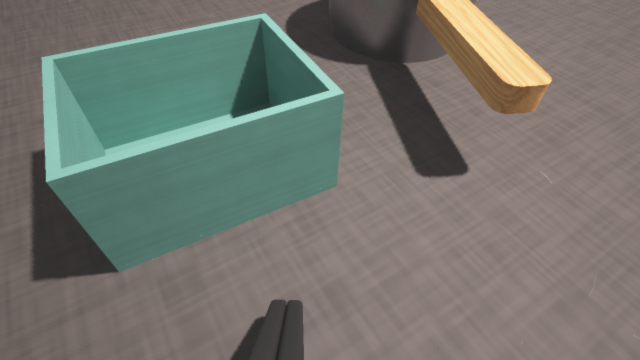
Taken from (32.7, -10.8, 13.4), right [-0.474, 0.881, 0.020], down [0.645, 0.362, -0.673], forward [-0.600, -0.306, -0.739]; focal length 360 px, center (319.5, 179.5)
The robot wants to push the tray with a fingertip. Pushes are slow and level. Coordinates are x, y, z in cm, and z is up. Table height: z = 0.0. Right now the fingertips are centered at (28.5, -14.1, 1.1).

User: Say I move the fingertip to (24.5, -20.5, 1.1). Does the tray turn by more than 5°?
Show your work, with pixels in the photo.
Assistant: The push goes from (286, 306) to (216, 170).
In the photo, it goes mostly up.
The center of mass is at (203, 136). Projected to the push's height, it's at (208, 153).
The push's line passes through the center of mass.
Pushing up, through the center of mass, slides it with almost no turn.
Answer: No.
